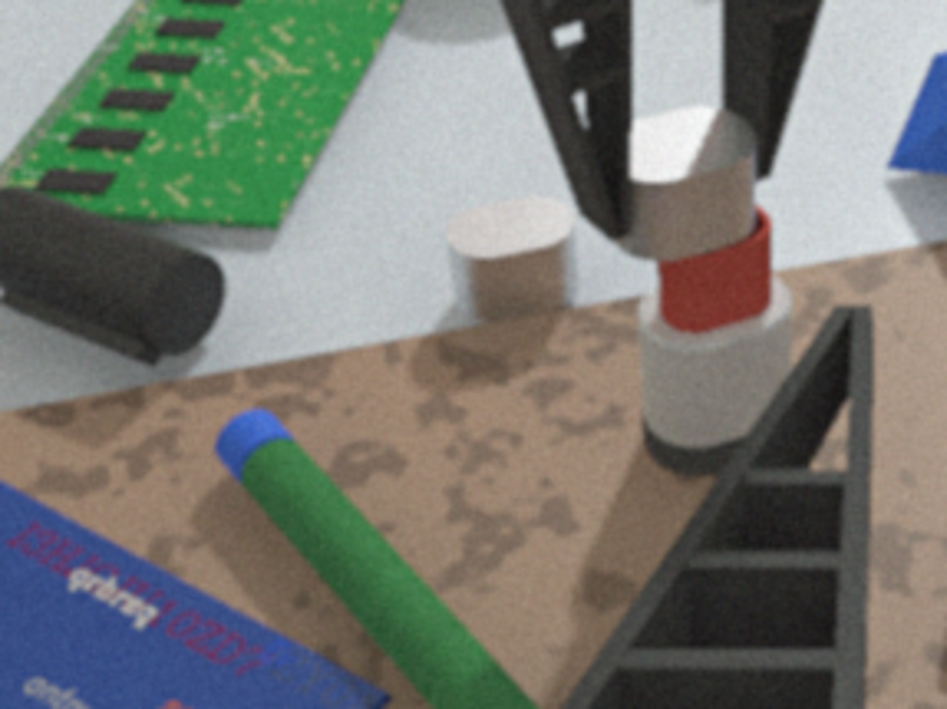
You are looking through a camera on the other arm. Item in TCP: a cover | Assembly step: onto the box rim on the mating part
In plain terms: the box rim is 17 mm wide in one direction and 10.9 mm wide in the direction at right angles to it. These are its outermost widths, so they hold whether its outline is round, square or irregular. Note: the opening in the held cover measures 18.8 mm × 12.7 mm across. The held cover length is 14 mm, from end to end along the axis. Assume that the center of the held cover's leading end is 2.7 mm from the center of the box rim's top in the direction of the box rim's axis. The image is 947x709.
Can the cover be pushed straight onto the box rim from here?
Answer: Not yet. Shift the cover 4.6 mm right and 2.6 mm to the far side. Then guide it straight on.
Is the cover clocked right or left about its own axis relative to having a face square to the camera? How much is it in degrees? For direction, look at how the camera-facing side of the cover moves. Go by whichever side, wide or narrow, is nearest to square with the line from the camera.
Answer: 21° right
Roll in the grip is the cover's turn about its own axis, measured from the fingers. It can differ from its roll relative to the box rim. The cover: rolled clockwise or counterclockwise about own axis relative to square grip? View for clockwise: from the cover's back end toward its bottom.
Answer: clockwise
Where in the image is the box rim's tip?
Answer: [714, 227]
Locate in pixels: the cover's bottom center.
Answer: [681, 224]
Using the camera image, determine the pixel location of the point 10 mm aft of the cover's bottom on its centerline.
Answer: [680, 167]
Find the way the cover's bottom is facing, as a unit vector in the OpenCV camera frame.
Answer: [-0.06, 0.79, 0.61]
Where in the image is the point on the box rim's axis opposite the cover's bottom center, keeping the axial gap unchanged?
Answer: [713, 212]
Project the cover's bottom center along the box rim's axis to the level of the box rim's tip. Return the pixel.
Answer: [682, 239]
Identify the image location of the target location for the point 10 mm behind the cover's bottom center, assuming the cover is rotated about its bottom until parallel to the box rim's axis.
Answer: [679, 165]
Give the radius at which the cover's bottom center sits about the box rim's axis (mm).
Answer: 5.3
